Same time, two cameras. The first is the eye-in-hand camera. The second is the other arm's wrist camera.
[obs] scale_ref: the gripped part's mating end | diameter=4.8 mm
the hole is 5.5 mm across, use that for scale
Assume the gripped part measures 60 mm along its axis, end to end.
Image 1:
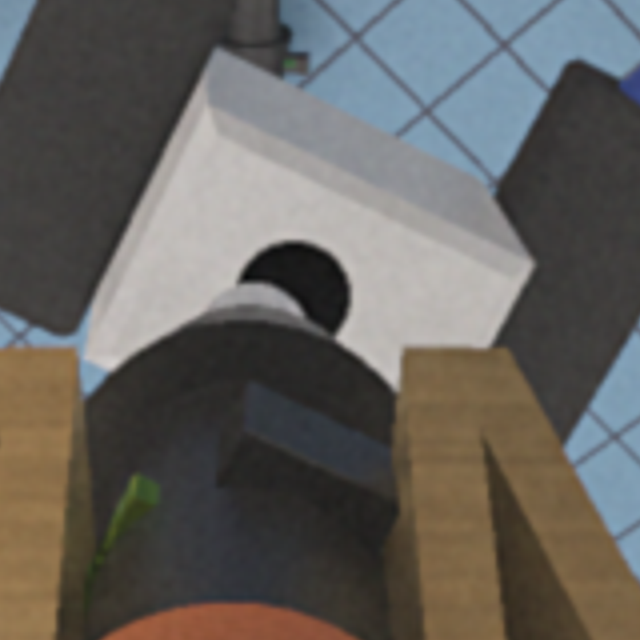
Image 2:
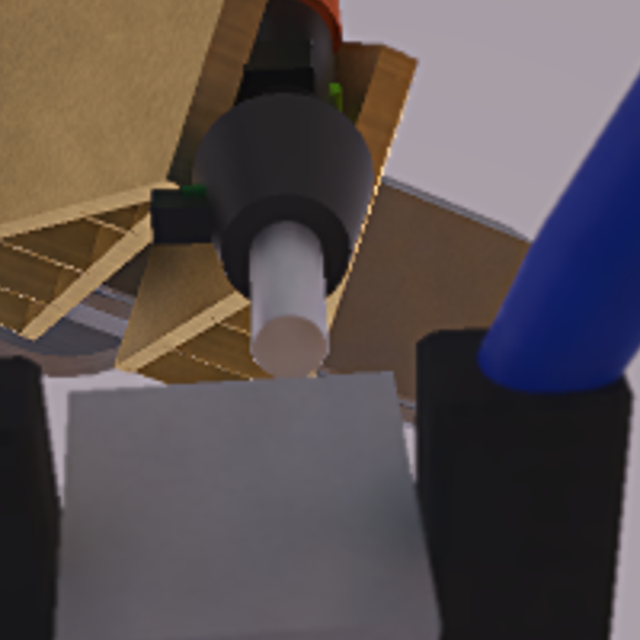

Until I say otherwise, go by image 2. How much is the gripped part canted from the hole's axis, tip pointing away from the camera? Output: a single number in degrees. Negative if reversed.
-1
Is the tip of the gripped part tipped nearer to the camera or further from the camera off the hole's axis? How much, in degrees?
1° nearer
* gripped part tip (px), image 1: (252, 337)
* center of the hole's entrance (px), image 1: (293, 298)
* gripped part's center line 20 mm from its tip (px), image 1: (245, 484)
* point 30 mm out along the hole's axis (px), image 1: (331, 506)
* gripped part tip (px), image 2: (289, 347)
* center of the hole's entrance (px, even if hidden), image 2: (256, 465)
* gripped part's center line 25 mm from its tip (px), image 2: (282, 162)
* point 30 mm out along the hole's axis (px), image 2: (235, 210)
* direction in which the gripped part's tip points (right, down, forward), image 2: [0.03, 0.67, -0.74]
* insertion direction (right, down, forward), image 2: [0.07, 0.68, -0.73]
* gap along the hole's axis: 11.9 mm
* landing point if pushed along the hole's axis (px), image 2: (302, 460)
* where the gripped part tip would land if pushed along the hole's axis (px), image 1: (245, 271)
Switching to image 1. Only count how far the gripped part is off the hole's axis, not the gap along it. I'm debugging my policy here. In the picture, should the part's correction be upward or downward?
Downward
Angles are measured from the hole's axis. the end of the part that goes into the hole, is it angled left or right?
right
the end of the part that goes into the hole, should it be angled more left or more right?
left
